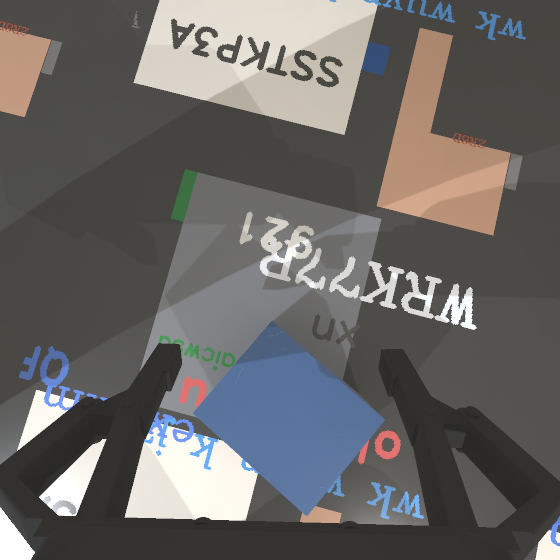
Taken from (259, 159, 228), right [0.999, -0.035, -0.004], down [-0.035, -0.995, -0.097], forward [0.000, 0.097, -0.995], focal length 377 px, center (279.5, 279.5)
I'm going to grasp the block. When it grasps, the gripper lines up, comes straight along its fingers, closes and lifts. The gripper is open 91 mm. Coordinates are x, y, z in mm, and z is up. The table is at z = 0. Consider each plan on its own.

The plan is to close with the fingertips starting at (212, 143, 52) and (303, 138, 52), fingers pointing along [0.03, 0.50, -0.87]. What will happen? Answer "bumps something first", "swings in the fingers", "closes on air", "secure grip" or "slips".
slips

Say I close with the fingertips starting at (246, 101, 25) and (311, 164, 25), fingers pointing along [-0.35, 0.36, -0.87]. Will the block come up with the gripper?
No
